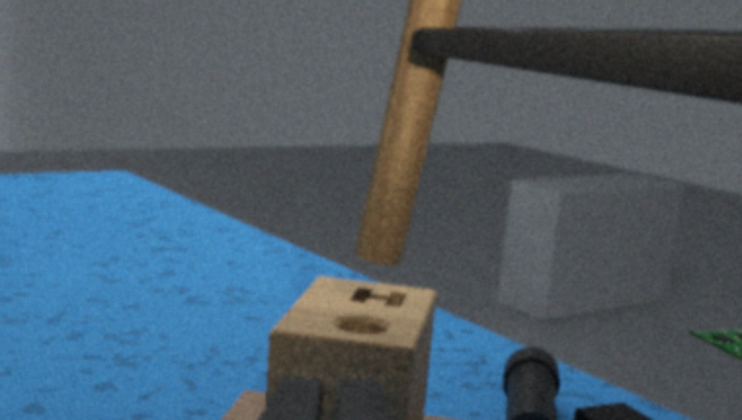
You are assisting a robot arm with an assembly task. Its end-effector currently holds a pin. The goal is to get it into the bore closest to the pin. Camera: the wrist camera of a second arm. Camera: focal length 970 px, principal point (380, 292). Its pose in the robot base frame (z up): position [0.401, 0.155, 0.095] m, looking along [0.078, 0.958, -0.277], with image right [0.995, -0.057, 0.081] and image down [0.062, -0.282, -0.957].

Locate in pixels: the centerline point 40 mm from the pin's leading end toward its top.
(421, 62)
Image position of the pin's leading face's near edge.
(377, 263)
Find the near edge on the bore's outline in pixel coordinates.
(361, 332)
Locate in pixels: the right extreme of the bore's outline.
(386, 326)
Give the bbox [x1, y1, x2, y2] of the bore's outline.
[337, 316, 386, 332]
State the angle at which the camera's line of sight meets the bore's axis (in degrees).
72°
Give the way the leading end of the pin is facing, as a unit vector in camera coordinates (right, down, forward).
[-0.21, 0.94, 0.27]
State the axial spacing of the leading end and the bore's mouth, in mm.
15.8 mm
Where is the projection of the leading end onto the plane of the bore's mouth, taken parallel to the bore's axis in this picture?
(371, 330)
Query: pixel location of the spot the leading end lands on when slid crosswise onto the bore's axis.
(368, 252)
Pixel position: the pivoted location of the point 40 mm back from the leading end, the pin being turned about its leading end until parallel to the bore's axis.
(394, 58)
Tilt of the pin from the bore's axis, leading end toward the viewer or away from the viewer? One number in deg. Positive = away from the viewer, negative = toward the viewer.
0
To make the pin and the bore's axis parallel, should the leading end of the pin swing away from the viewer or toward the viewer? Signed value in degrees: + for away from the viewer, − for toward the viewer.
0
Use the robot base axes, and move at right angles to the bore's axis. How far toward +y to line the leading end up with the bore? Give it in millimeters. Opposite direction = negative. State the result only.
3.7
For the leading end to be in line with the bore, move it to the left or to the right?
Left
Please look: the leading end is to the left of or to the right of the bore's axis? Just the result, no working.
Right
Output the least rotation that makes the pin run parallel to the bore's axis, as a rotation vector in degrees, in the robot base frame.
[-1, -8, 0]
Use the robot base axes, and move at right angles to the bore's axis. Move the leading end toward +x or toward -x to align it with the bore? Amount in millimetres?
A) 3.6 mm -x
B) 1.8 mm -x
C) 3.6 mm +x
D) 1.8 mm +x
B
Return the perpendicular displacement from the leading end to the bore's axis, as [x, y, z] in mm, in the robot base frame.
[-1.8, 3.7, 0.0]
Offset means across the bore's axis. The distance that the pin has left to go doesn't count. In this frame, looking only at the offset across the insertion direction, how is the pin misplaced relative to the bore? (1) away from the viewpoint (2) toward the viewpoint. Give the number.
2
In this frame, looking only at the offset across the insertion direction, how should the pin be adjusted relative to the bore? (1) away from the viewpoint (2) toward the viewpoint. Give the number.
1
